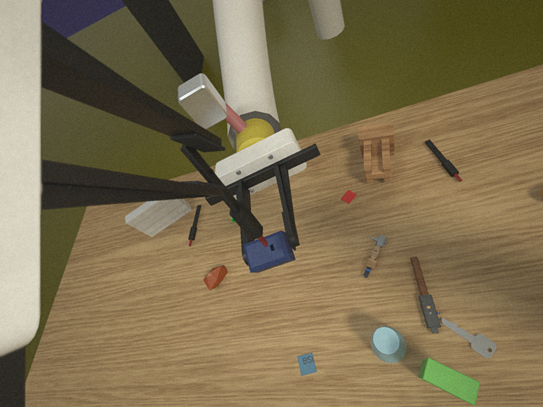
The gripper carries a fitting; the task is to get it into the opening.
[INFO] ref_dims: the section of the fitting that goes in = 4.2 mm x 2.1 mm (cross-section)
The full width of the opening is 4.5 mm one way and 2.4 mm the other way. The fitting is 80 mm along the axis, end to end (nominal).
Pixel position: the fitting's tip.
[266, 244]
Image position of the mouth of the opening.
[272, 247]
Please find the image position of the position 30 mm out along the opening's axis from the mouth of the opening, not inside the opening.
[253, 243]
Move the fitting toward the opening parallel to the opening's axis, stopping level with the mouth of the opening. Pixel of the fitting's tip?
[271, 246]
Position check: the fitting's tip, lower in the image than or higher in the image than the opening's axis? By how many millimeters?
0.9 mm higher
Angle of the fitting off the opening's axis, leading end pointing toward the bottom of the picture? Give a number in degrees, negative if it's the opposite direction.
27
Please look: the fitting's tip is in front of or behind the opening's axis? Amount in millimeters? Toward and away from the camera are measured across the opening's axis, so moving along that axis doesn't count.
0.5 mm behind
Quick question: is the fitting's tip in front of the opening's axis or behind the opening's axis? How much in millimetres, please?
0.5 mm behind
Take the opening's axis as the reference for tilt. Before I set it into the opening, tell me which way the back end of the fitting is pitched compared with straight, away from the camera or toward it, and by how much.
Away from the camera by 21°
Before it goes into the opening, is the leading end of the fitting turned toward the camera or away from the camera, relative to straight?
toward
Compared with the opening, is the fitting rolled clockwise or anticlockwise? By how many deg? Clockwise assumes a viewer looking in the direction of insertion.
Can't tell exactly from this view: probably between 22° clockwise and 17° anticlockwise. A closer look or another angle would help.
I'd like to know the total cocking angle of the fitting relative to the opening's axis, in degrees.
34
